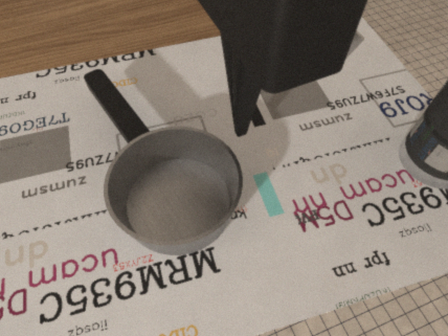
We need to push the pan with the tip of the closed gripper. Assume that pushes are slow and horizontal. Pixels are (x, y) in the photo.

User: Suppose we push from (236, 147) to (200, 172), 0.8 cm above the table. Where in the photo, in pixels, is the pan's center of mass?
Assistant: (171, 187)

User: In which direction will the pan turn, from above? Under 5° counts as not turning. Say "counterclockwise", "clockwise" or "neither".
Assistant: neither
